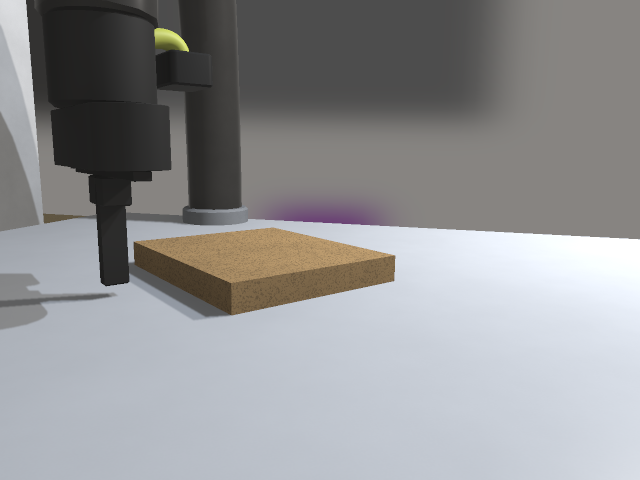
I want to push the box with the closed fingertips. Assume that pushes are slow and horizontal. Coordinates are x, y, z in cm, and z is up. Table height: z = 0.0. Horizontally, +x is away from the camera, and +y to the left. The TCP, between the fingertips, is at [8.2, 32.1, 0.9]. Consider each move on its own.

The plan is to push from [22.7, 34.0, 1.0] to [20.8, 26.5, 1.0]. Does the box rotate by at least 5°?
Yes

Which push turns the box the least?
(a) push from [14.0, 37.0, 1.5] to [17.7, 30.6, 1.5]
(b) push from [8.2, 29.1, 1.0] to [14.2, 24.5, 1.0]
(b)

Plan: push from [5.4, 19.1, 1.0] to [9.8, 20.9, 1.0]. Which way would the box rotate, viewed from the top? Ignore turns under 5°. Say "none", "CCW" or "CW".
none

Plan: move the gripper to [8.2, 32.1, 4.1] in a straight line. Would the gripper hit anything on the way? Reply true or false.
false

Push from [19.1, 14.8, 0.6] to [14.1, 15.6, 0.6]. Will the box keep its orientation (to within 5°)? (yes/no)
no

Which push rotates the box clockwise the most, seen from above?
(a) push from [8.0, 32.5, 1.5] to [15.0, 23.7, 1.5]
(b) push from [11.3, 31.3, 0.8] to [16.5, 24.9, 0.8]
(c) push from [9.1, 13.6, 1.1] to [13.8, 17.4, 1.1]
(b)

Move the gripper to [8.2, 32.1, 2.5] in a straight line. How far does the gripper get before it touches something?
All the way

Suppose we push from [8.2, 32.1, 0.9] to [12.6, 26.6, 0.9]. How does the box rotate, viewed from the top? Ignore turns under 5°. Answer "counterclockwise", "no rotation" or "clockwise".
no rotation

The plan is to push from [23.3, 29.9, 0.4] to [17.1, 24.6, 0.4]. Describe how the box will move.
It slides along with almost no turn.

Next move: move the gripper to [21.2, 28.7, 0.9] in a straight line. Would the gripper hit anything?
Yes
